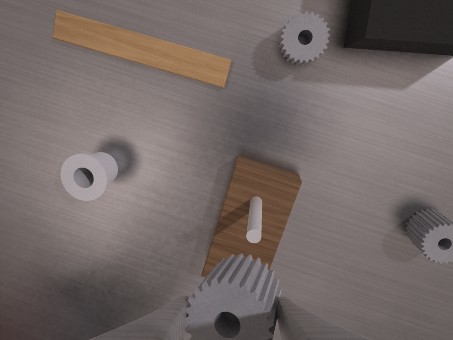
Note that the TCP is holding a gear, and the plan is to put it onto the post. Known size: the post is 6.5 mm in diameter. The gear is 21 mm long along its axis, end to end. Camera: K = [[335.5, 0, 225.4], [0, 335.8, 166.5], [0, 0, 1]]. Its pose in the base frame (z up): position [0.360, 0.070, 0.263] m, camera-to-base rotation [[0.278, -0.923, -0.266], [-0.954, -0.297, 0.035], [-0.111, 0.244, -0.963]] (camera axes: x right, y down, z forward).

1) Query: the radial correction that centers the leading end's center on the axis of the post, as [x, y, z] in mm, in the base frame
[-1.3, -2.2, 0.0]

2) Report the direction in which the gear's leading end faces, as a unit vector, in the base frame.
[-0.14, -0.19, -0.97]

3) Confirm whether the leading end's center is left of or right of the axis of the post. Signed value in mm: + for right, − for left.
-1.9

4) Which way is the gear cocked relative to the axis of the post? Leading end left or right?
right

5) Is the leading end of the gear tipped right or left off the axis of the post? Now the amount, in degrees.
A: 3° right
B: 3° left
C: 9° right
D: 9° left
C

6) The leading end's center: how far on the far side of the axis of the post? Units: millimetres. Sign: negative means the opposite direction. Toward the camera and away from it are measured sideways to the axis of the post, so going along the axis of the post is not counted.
-1.8

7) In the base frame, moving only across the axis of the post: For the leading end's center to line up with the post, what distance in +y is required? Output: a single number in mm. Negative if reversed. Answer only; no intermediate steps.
-2.2

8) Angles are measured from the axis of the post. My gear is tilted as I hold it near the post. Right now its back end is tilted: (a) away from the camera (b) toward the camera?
b

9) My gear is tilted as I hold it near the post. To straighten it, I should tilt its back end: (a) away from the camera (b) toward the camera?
a

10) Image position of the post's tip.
[253, 236]

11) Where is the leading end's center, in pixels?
[244, 290]

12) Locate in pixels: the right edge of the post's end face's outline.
[261, 237]

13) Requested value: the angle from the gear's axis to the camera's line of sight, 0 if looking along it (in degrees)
26

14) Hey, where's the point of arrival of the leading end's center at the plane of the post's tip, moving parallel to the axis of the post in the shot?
[249, 232]
